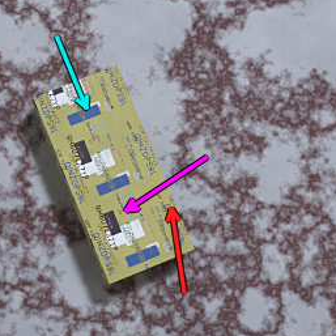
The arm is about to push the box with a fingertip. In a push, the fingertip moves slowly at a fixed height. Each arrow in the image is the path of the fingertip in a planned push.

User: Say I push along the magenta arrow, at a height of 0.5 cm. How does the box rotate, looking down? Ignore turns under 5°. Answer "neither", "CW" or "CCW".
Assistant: CW
